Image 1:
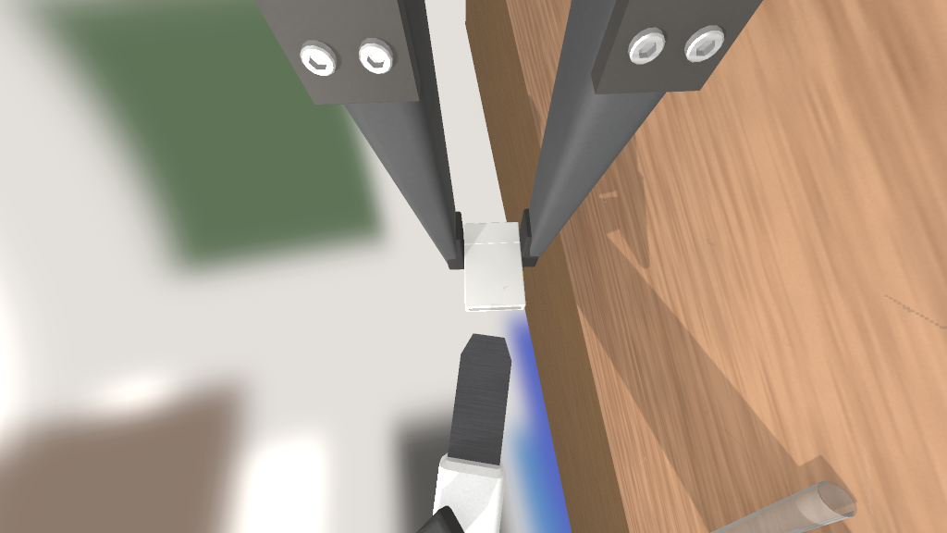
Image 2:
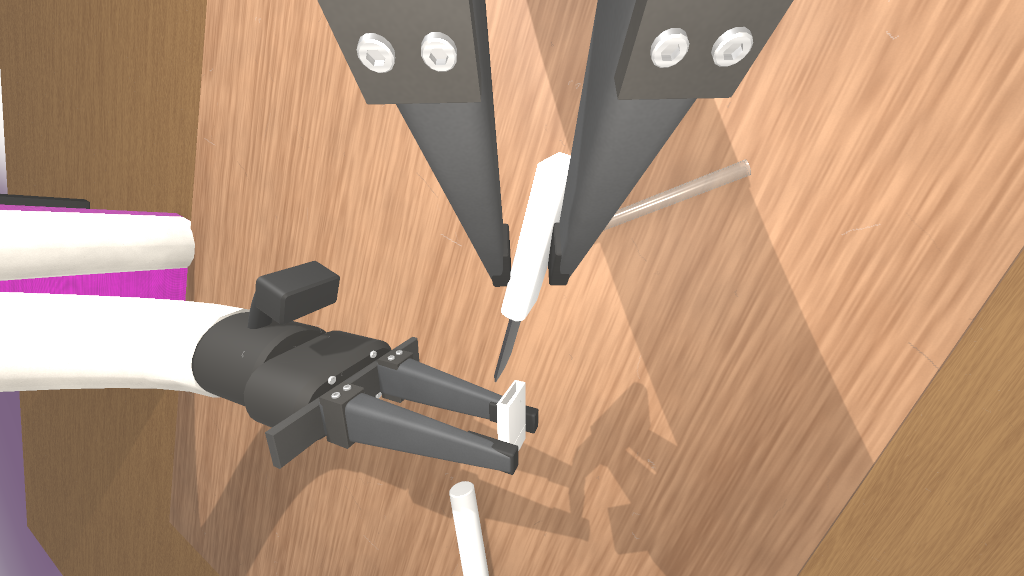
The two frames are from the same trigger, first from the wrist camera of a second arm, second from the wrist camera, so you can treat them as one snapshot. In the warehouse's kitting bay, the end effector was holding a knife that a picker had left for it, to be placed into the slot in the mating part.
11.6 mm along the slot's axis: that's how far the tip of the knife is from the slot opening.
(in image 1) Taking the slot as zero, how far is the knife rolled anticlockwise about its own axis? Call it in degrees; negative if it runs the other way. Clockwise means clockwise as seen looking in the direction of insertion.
2
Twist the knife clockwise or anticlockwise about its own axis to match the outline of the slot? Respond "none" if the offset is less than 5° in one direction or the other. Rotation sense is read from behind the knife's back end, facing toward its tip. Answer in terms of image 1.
none
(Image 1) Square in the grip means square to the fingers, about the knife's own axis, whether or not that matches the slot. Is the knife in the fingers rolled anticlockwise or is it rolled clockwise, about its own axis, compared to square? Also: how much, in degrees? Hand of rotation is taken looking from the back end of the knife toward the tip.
22° clockwise
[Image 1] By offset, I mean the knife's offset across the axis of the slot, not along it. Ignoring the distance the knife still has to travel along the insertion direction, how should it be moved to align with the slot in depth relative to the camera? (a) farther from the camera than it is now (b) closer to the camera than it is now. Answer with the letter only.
a
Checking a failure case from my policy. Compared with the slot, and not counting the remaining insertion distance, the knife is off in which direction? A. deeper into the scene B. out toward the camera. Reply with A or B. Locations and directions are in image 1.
B
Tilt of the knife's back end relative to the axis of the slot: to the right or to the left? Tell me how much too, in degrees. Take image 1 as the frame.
10° left
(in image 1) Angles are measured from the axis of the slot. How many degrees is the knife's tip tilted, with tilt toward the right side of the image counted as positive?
10°
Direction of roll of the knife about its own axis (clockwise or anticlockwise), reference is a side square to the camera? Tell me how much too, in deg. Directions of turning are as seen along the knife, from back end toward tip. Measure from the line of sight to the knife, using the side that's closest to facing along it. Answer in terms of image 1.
1° anticlockwise
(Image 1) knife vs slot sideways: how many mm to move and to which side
3 mm, right
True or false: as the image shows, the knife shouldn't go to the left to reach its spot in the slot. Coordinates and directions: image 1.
True
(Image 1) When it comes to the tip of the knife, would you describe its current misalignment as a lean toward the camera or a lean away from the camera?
Toward
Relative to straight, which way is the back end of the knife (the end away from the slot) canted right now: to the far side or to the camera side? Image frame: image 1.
Far side
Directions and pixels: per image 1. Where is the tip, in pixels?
x=488, y=335
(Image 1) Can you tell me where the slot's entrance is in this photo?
x=495, y=308
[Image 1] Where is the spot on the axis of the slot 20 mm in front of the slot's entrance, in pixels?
x=498, y=360
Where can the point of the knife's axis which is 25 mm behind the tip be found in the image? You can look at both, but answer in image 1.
x=480, y=404
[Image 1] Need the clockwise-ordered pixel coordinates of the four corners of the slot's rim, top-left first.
x=468, y=308, x=521, y=306, x=521, y=309, x=469, y=311
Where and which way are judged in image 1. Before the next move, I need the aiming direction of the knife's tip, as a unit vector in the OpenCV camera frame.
[0.13, -0.99, 0.09]
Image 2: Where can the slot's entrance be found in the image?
x=511, y=392
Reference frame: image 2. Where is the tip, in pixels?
x=500, y=374
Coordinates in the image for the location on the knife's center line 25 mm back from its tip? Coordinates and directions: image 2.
x=510, y=339
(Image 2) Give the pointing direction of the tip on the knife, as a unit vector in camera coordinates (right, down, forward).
[-0.22, 0.81, 0.54]
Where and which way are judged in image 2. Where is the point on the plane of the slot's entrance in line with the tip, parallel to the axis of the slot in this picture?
x=500, y=393
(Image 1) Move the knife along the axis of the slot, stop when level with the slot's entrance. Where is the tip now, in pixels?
x=487, y=305
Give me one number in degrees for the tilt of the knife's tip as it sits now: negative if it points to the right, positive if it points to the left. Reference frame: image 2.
+13°
